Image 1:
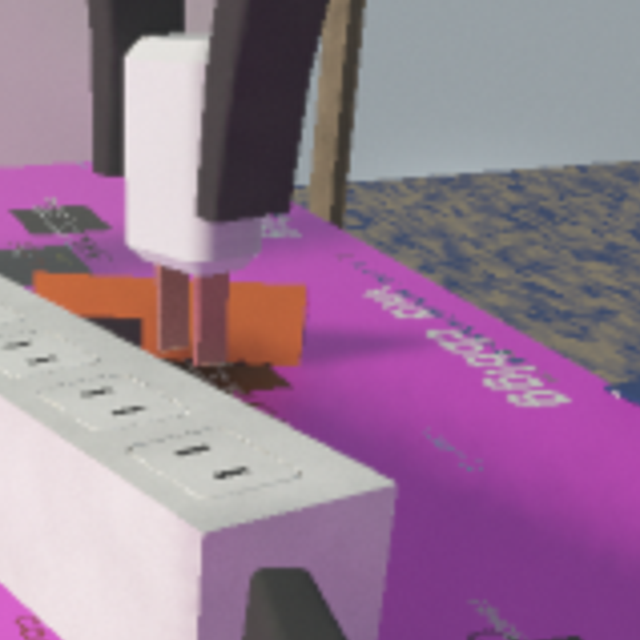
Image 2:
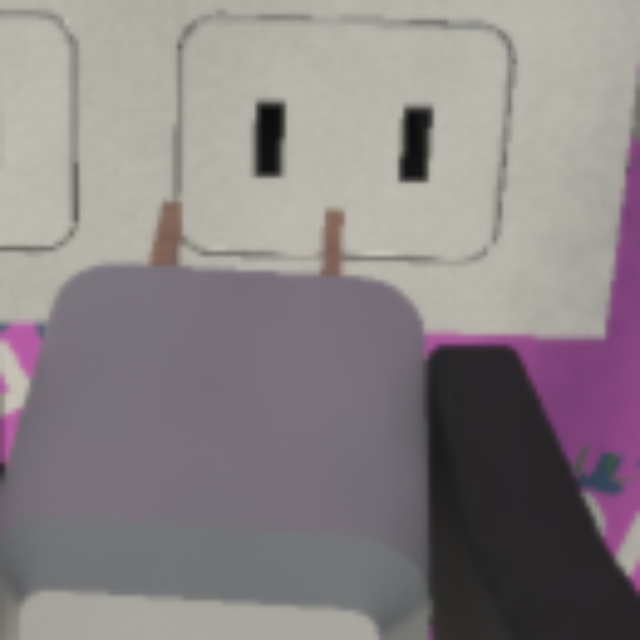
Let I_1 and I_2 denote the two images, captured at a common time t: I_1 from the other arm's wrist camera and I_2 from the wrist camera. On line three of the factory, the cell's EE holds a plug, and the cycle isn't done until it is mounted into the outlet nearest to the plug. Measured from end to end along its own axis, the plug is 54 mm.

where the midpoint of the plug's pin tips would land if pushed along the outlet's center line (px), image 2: [250, 143]
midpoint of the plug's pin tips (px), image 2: [252, 238]
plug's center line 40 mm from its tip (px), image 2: [215, 528]
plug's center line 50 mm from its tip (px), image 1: [193, 63]
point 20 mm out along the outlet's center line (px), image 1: [217, 358]
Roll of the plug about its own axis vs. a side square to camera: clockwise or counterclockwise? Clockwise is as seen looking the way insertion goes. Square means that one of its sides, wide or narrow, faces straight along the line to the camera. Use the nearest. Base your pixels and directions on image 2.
counterclockwise
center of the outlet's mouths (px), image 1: [212, 461]
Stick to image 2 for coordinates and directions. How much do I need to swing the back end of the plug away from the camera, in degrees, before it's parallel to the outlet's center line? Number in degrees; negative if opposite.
0
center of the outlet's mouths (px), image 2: [342, 141]
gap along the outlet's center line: 18 mm
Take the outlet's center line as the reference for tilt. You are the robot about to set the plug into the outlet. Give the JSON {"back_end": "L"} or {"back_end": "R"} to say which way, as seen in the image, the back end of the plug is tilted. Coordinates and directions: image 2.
{"back_end": "L"}
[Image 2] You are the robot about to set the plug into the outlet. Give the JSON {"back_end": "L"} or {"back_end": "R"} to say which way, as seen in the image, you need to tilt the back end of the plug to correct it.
{"back_end": "R"}
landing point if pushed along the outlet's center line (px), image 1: [187, 448]
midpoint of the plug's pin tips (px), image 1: [191, 356]
